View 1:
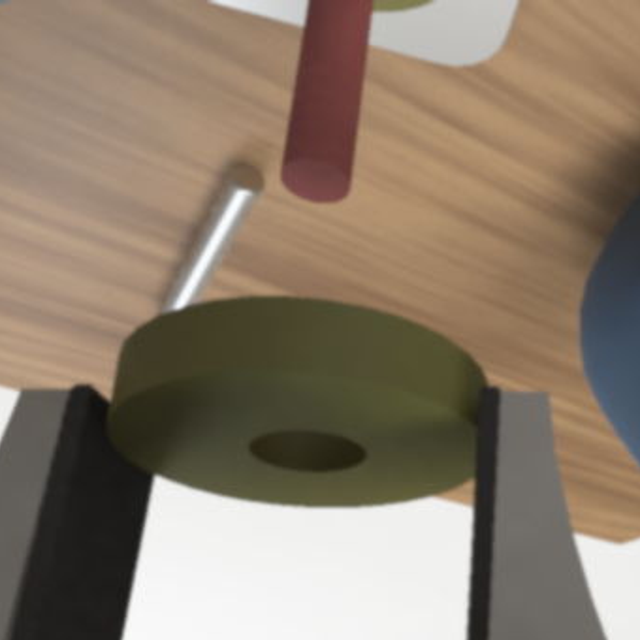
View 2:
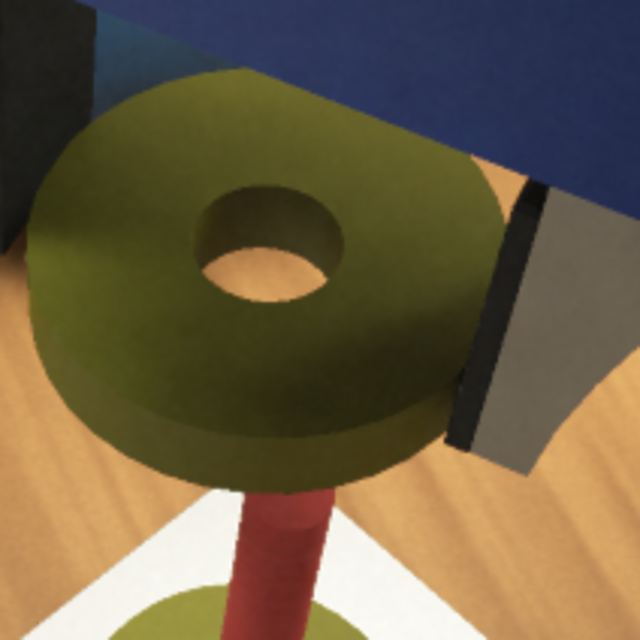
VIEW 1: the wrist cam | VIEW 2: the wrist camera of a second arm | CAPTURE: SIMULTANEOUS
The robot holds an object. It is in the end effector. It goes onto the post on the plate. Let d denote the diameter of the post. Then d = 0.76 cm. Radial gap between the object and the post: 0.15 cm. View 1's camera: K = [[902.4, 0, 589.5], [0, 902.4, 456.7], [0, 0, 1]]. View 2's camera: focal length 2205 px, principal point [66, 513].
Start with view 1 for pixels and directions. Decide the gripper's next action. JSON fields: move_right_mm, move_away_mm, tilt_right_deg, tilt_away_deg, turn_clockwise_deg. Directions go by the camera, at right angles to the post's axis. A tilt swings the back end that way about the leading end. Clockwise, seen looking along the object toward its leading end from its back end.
{"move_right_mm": -2.5, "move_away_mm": 4.3, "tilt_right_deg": -3, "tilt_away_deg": 1, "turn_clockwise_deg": 0}
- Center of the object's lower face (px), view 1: [313, 386]
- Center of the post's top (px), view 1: [315, 182]
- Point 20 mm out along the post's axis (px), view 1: [292, 340]
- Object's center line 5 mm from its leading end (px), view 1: [310, 434]
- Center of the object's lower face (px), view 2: [262, 304]
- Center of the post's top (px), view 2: [290, 491]
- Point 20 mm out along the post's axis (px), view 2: [318, 348]
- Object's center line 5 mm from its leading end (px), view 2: [266, 259]
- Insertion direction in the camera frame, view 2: [-0.02, 0.53, 0.85]
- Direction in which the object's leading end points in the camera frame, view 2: [0.02, 0.55, 0.83]
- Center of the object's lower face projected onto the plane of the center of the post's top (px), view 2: [231, 502]
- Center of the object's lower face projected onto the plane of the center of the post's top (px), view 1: [342, 162]
